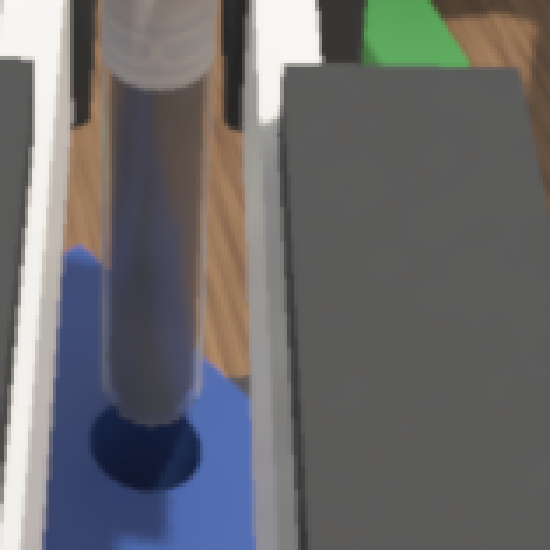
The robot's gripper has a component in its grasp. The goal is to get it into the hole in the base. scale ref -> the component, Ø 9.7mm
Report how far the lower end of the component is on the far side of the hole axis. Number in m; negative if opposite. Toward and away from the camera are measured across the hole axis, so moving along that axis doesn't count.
0.004

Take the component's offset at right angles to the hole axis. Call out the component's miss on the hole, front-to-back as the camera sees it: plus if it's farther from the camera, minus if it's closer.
+4 mm

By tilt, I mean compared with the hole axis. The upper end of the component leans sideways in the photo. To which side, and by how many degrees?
Left, 7°

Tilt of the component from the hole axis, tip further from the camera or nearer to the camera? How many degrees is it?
further, 8 degrees

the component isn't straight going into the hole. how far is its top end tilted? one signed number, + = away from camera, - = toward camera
-8°
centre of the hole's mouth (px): [145, 444]
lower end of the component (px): [151, 385]
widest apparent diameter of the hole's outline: 115 px
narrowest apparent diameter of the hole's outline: 90 px
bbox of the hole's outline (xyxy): [89, 399, 201, 492]
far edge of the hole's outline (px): [154, 401]
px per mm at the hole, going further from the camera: 8.3
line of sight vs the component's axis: 37 degrees
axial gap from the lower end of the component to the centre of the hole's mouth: 0.004 m
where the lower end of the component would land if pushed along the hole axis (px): [146, 413]
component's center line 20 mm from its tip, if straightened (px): [184, 226]
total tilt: 10 degrees
